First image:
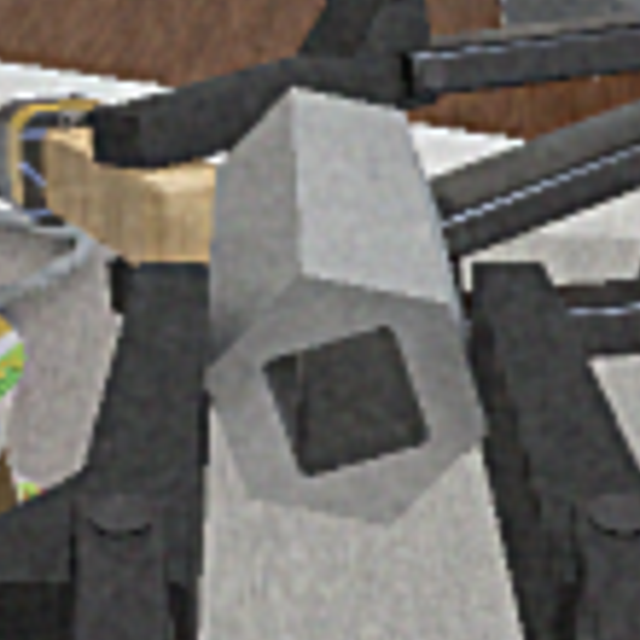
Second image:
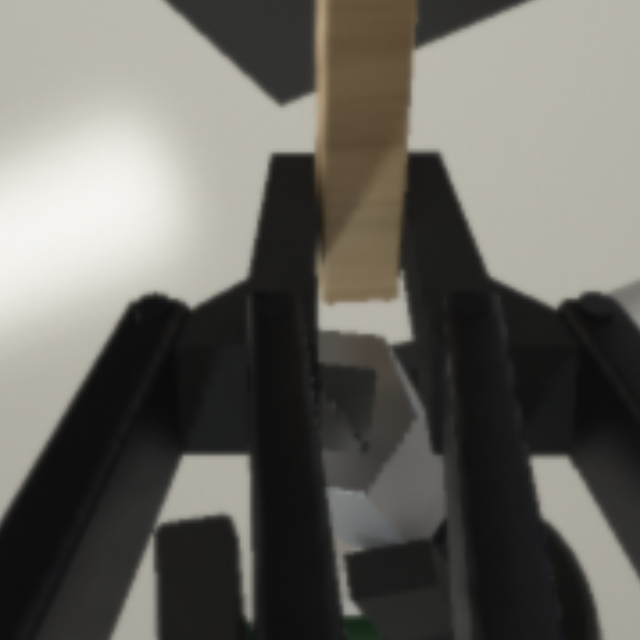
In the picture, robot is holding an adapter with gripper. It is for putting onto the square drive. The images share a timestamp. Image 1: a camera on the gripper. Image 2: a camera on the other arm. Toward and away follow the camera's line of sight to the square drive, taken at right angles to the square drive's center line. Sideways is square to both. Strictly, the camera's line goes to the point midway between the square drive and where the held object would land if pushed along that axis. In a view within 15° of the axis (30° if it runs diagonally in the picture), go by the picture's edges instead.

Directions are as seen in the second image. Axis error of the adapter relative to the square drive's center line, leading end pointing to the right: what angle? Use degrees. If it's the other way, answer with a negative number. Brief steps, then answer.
Leading end at x=333, y=406
30 mm back along its center line: x=370, y=456
If it were straight, that would be at x=330, y=521
The difference has a component of 38.8 px to the right
At about 5.6 px/mm, that's 38.8 / 5.6 = 6.9 mm
Its rear end leans asin(6.9 / 30) = 13° that way, so its leading end points to the left
Answer: -13

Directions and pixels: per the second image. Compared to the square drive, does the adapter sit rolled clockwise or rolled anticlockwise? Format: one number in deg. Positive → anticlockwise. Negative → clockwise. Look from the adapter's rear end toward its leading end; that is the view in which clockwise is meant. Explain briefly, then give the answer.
Across its leading end, its midline runs from x=321, y=489 to x=343, y=331
Matched to the square drive, that would run from x=344, y=488 to x=322, y=332
So it's rolled about 18° anticlockwise
Answer: +18

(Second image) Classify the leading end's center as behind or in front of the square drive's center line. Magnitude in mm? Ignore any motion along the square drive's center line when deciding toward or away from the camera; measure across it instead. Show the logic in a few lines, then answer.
The second image: leading end at x=333, y=406, square drive at x=354, y=280
The first image: leading end at x=326, y=188, square drive at x=195, y=223
Let g be the gap along the axis, d the offset away from the second image's camera, and s the offset to the right in the second image
s ≈ -2.9 mm
In the second image it looks 19.6 mm out along the axis: 0.69 g - 0.72 d - 0.01 s = 19.6
In the first image it looks -10.7 mm across the axis (down is positive): 0.63 d + 0.78 s = -10.7
Solving: g = 14.4 mm, d = -13.4 mm
Answer: in front, 13.4 mm

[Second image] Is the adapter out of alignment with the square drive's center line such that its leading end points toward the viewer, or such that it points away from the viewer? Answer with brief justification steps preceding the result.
Leading end at x=333, y=406
30 mm back along its center line: x=370, y=456
If it were straight, that would be at x=330, y=521
The difference has a component of 57.7 px away from the viewer
At about 5.27 px/mm, that's 57.7 / 5.27 = 10.9 mm
Its rear end leans asin(10.9 / 30) = 21° that way, so its leading end points toward the viewer
Answer: toward
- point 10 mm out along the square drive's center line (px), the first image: x=218, y=234
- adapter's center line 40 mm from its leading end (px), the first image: x=342, y=360
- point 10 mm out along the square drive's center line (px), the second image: x=353, y=323
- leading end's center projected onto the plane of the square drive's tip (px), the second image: x=334, y=345
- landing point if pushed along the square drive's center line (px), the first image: x=287, y=175

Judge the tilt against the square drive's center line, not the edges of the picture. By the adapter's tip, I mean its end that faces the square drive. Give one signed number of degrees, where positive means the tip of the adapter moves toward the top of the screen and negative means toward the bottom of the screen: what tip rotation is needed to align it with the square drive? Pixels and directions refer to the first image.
-23

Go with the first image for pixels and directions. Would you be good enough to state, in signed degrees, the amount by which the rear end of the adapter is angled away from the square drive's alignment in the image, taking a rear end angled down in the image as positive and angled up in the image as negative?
+23°

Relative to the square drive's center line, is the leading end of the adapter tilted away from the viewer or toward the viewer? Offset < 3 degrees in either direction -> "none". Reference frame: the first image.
away
